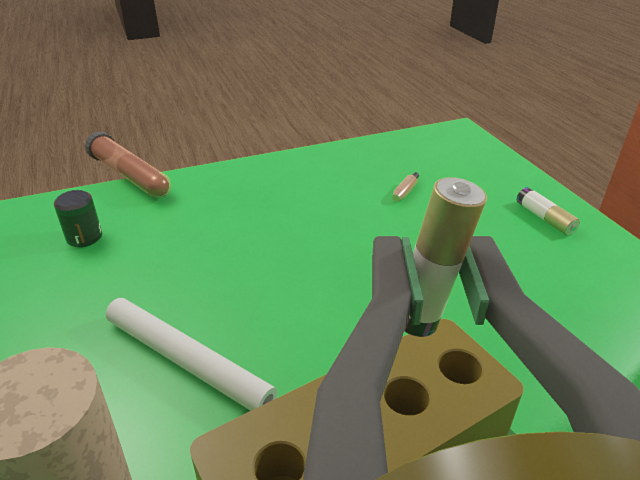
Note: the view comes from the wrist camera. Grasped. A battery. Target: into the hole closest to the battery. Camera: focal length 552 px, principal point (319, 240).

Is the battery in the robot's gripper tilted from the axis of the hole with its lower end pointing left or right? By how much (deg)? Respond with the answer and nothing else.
8° left

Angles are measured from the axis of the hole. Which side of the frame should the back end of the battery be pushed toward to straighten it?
Left

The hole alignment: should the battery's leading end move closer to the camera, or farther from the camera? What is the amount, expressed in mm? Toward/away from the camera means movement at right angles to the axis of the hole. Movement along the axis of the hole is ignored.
2.3 mm farther

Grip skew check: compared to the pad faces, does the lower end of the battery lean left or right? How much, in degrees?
8° left
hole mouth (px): (406, 395)
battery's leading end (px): (415, 321)
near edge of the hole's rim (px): (404, 413)
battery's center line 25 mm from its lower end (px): (436, 261)
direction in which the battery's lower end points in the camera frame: [-0.14, 0.78, 0.60]
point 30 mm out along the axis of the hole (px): (415, 339)

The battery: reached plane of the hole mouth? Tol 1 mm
no
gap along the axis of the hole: 40.6 mm
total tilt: 8°
